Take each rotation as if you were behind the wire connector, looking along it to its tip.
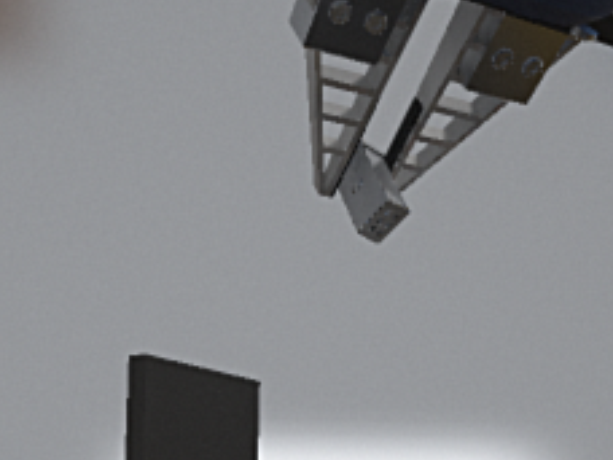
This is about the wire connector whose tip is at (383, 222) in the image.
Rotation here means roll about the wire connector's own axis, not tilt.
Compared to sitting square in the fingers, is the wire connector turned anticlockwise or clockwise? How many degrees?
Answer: anticlockwise, 17°
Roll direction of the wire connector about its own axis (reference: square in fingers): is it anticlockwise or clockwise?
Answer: anticlockwise
